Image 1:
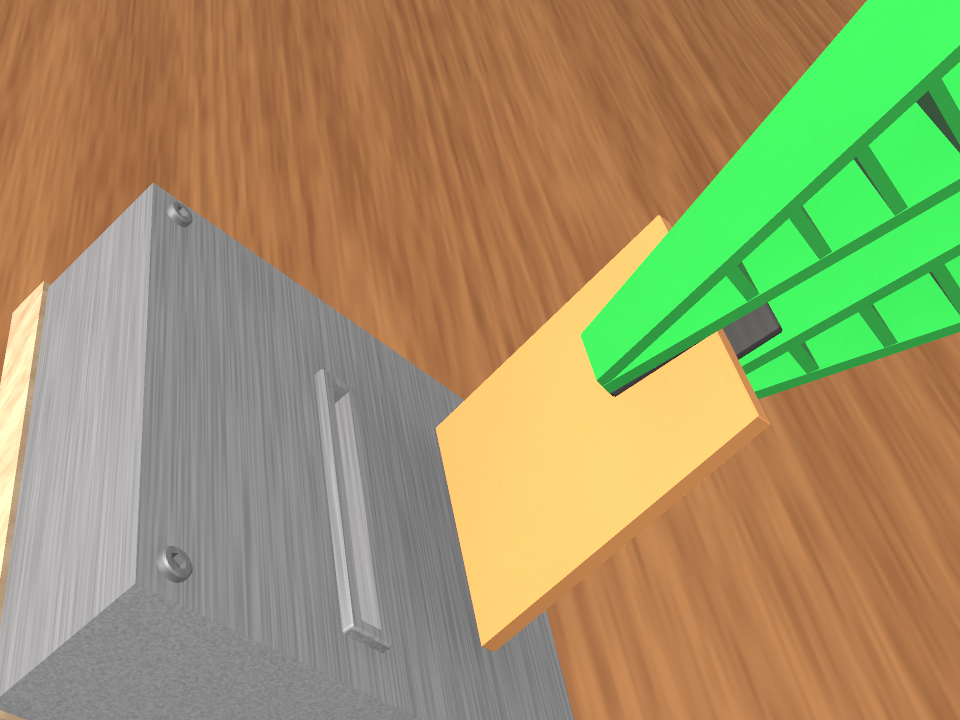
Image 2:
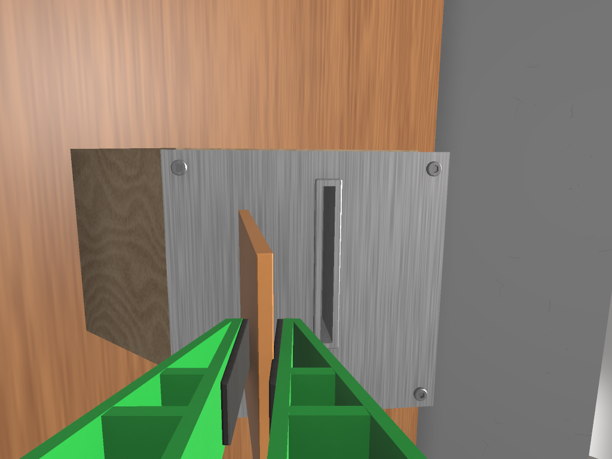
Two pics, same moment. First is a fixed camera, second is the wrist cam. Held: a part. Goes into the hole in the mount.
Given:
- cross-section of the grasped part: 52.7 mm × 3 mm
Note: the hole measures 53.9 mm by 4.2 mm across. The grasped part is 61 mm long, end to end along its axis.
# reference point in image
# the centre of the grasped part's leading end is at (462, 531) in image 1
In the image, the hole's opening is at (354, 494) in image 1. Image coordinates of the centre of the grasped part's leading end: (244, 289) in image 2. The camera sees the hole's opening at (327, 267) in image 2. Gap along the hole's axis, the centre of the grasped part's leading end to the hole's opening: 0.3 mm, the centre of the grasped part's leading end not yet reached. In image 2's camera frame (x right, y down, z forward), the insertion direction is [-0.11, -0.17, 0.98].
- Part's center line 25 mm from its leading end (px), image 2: (250, 318)

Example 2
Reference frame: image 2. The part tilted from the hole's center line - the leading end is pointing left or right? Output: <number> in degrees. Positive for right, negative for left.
-5

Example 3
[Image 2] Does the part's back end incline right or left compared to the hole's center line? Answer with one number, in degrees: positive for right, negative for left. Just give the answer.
+5
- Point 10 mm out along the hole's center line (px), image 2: (332, 275)
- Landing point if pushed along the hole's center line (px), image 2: (244, 289)
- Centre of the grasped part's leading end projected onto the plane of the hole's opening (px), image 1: (460, 532)

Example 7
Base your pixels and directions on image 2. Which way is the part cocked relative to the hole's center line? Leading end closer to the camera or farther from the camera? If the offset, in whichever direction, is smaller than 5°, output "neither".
neither
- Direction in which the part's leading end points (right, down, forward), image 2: [-0.21, -0.17, 0.96]

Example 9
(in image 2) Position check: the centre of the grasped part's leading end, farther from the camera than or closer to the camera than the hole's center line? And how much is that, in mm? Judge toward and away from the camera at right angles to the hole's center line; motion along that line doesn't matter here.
0.8 mm farther

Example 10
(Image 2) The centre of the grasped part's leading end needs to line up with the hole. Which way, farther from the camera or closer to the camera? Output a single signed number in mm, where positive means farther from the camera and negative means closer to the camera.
-0.8
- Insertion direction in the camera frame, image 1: [-0.73, 0.59, 0.34]
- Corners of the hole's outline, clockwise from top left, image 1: (331, 380), (348, 391), (381, 630), (361, 619)
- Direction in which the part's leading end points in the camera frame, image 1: [-0.66, 0.64, 0.40]
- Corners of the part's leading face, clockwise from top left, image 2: (238, 209), (247, 209), (250, 363), (241, 364)
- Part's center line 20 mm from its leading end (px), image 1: (537, 464)
